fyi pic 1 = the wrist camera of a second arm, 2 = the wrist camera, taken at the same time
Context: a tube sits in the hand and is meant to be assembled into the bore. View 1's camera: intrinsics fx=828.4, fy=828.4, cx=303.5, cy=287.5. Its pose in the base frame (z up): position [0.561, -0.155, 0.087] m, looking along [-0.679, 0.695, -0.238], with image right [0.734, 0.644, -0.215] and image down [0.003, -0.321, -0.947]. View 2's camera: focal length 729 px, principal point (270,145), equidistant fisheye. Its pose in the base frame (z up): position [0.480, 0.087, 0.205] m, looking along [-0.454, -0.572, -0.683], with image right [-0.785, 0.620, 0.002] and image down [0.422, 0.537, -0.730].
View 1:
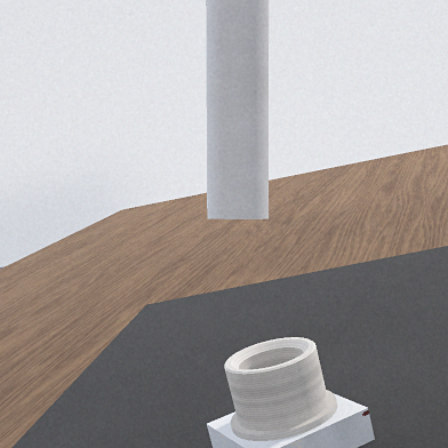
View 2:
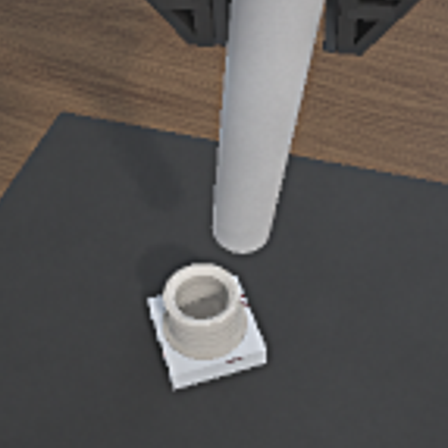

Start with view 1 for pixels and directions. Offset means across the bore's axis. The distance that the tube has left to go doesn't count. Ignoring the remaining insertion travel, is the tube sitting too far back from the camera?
Yes.
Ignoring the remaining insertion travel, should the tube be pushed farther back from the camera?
No.
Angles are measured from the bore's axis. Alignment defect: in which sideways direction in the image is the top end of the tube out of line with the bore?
Right
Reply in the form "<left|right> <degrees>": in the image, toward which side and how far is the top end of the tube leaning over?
right 14
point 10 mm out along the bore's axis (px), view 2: (198,273)
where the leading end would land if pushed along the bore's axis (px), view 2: (244,297)
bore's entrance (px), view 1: (269,353)
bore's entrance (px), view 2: (201,293)
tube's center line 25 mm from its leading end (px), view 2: (248,179)
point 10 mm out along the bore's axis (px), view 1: (260,315)
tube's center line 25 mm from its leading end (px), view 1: (237,117)
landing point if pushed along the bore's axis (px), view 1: (267,338)
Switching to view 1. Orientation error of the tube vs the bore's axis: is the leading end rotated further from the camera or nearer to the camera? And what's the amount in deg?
7° nearer
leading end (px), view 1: (237,218)
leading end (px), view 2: (241,226)
